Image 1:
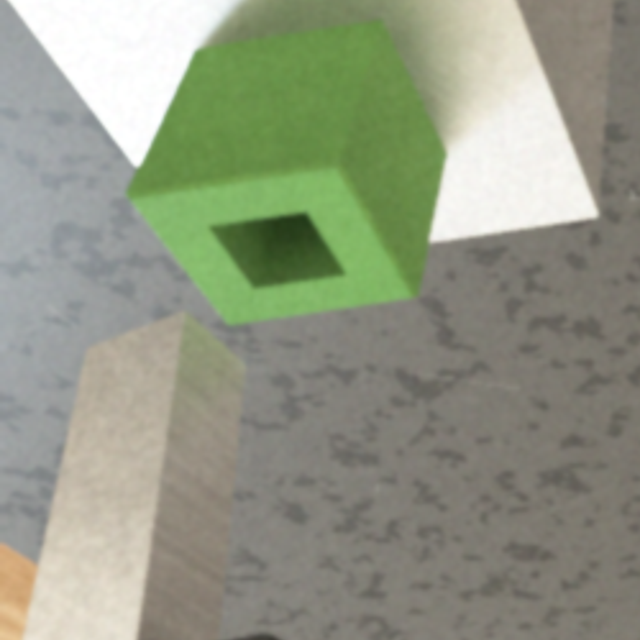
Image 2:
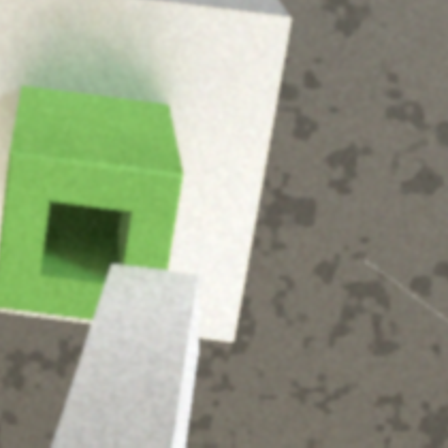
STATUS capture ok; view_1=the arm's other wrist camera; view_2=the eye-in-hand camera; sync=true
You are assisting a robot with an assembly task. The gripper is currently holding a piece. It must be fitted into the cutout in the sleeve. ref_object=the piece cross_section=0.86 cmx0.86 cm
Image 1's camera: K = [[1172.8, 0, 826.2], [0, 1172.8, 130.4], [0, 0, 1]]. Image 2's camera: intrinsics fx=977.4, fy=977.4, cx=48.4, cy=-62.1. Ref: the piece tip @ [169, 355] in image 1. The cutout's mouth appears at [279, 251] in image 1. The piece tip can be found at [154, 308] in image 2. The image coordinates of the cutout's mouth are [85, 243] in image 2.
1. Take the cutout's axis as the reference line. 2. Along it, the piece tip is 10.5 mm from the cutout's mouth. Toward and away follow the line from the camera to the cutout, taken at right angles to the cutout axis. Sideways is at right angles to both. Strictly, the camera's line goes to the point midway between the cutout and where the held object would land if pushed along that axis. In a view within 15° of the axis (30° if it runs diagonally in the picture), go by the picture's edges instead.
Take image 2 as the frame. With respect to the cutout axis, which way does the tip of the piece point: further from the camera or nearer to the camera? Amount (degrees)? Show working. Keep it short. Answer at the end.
If it were straight, the piece would be seen about 33° from end-on
It's seen about 31° from end-on
Its tail end leans 33 - 31 = 2° nearer to the camera, so its tip points further from the camera
Answer: Further, 2°

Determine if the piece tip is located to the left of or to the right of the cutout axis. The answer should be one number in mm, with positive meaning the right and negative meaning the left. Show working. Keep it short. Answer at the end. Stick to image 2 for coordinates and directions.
Tip at [154, 308], cutout at [85, 243]
Gap along the axis ≈ 10.5 mm
Pushed straight in, it lands at [148, 253]
Its miss has a component of 62.1 px to the right
Scale that way ≈ 9.16 px/mm
Offset = 62.1 / 9.16 = 6.8 mm
Answer: 6.8

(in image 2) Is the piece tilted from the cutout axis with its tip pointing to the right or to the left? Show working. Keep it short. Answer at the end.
Tip at [154, 308]
10 mm back along its center line: [140, 368]
If it were straight, that would be at [161, 373]
The difference has a component of 20.6 px to the left
At about 11.28 px/mm, that's 20.6 / 11.28 = 1.8 mm
Its tail end leans asin(1.8 / 10) = 10° that way, so its tip points to the right
Answer: Right

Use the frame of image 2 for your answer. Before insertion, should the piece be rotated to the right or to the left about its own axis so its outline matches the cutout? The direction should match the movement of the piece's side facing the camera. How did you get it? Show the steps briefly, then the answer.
Across its tip, its midline runs from [111, 303] to [198, 313]
Matched to the cutout, that would run from [111, 298] to [197, 318]
So it's rolled about 7° to the left
Answer: Right

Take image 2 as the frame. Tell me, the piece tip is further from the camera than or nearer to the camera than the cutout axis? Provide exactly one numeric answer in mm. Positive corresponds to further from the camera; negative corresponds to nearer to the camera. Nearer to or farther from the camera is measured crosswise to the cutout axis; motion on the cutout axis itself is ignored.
1.4

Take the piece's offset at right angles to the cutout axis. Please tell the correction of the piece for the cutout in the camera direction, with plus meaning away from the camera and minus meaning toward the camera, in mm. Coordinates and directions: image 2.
-1.4 mm

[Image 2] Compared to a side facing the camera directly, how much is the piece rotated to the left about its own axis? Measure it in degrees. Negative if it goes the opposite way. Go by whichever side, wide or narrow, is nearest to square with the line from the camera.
10
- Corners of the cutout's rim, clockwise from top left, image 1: [207, 226], [306, 211], [347, 275], [253, 289]
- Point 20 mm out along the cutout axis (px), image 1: [216, 441]
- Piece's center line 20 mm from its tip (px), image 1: [135, 568]
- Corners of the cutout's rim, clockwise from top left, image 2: [49, 200], [132, 211], [120, 286], [39, 275]
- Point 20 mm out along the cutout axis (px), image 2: [84, 358]
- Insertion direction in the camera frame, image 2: [0.04, -0.21, 0.98]
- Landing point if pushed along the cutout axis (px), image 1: [205, 261]

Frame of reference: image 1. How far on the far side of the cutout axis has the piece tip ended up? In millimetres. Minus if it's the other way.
4.0

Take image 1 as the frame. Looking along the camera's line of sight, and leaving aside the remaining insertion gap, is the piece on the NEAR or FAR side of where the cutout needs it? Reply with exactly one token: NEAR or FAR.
FAR

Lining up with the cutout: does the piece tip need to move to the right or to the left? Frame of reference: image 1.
Right

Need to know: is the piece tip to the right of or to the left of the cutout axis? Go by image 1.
Left
